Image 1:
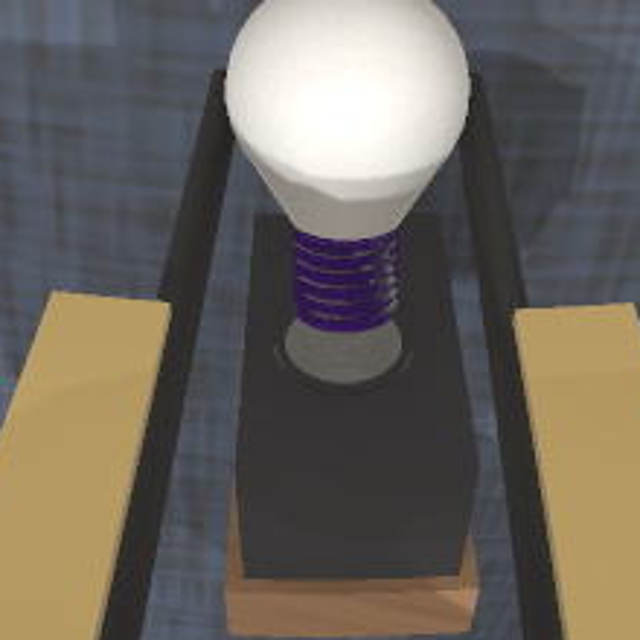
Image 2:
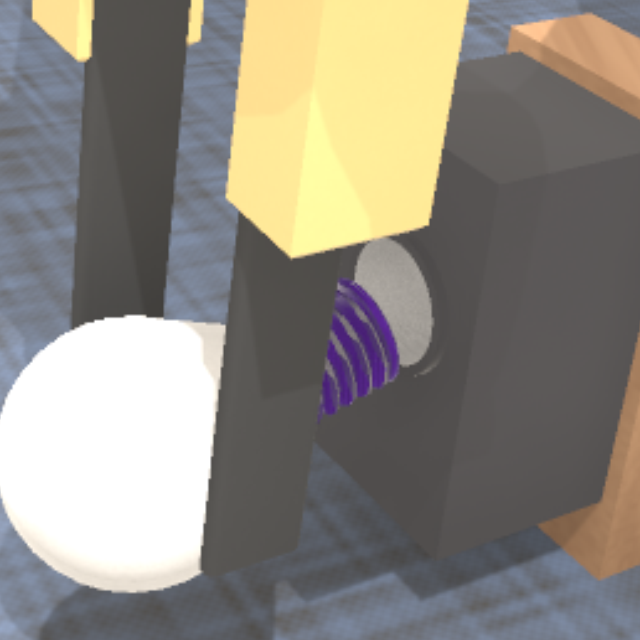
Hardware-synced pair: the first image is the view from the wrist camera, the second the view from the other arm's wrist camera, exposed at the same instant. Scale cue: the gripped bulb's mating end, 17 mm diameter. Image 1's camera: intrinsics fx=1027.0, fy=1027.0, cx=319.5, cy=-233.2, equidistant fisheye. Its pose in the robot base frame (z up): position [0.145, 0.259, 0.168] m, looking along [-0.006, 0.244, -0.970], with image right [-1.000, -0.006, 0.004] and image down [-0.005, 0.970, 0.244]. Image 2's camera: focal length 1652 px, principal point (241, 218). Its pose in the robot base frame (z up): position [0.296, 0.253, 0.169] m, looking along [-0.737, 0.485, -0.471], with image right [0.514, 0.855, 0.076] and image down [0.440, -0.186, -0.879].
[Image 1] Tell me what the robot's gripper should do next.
Swing the gripped bulb's rear end 15 degrees to the near side, pivoting on its leading end. Move the gripped bulb 4 mm to the near side. Then slide it straight in.
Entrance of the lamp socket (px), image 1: (343, 341)
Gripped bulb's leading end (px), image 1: (344, 310)
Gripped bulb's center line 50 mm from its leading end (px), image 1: (348, 14)
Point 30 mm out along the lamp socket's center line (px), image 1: (347, 200)
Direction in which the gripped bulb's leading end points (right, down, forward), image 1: [-0.01, 1.00, -0.02]
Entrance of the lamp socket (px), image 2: (392, 301)
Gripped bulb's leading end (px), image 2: (367, 328)
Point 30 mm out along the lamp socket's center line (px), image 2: (210, 349)
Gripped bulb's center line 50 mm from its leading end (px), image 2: (56, 492)
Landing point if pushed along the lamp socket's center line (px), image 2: (388, 322)
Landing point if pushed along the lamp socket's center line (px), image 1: (344, 326)

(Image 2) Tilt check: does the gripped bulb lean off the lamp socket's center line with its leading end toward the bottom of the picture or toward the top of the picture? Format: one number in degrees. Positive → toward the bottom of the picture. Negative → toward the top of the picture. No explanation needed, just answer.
-12

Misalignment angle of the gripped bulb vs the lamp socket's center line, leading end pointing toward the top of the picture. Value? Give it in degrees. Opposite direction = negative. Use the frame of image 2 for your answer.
12
